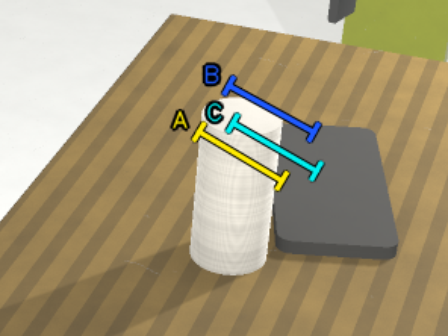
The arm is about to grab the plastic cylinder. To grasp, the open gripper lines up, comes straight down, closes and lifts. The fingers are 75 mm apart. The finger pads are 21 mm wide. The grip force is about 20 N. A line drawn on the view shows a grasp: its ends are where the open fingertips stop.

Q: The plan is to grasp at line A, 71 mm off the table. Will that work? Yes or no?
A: Yes
